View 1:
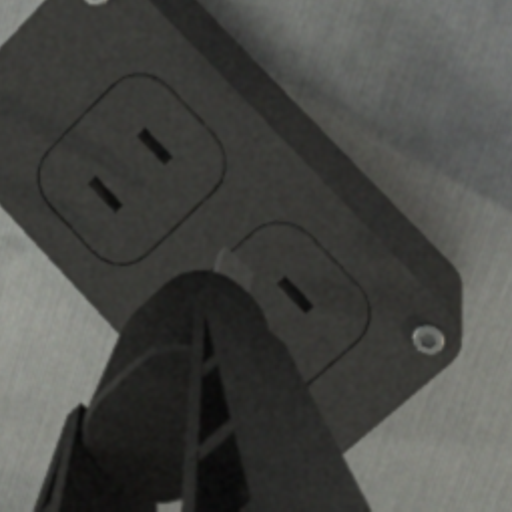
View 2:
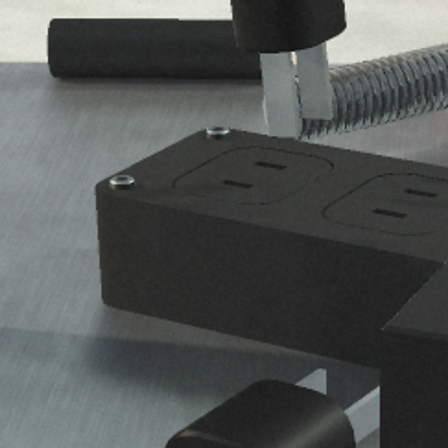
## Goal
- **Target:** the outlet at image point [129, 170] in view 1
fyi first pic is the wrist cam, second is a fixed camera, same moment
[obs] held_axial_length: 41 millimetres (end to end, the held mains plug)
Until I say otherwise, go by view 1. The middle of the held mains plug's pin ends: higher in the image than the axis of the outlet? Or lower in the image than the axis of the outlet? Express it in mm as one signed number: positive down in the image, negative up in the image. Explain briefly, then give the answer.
Tip at (209, 286), outlet at (129, 170)
Gap along the axis ≈ 11.8 mm
Pushed straight in, it lands at (223, 262)
Its miss has a component of 84.9 px down in the image
Scale that way ≈ 5.69 px/mm
Offset = 84.9 / 5.69 = 14.9 mm
Final answer: 14.9

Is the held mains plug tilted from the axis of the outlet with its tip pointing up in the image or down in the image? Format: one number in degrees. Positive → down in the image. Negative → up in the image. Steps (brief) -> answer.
Tip at (209, 286)
30 mm back along its center line: (180, 382)
If it were straight, that would be at (163, 364)
The difference has a component of 16.5 px down in the image
At about 7.07 px/mm, that's 16.5 / 7.07 = 2.3 mm
Its back end leans asin(2.3 / 30) = 4° that way, so its tip points up in the image
Final answer: -4

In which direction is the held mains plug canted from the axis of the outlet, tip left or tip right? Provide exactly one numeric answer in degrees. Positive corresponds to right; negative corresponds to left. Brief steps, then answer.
Tip at (209, 286)
30 mm back along its center line: (180, 382)
If it were straight, that would be at (163, 364)
The difference has a component of 17.1 px right
At about 7.13 px/mm, that's 17.1 / 7.13 = 2.4 mm
Its back end leans asin(2.4 / 30) = 5° that way, so its tip points left
Final answer: -5

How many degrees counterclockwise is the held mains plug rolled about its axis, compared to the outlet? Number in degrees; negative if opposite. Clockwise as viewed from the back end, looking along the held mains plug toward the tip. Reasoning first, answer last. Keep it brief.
Across its tip, its midline runs from (195, 273) to (223, 300)
Matched to the outlet, that would run from (195, 273) to (223, 300)
So it's rolled about 0°
Final answer: 0
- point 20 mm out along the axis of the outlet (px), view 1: (94, 203)
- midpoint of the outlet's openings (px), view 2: (404, 203)
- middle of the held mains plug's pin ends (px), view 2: (302, 128)
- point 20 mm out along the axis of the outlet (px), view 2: (405, 103)
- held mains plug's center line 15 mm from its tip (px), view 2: (293, 53)
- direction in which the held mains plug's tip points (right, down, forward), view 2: [0.11, 0.91, 0.40]
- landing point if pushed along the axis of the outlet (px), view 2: (302, 185)

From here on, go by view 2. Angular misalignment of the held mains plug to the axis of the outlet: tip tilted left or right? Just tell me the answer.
right
